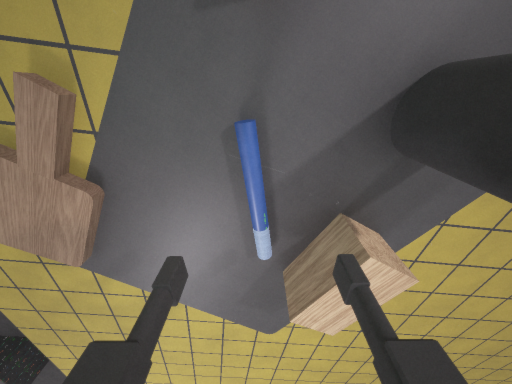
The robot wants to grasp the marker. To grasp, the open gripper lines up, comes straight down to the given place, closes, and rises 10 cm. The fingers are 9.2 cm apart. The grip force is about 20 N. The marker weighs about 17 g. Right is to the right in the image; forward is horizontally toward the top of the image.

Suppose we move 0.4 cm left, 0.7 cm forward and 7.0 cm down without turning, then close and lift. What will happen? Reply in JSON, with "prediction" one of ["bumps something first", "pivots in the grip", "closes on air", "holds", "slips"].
{"prediction": "holds"}
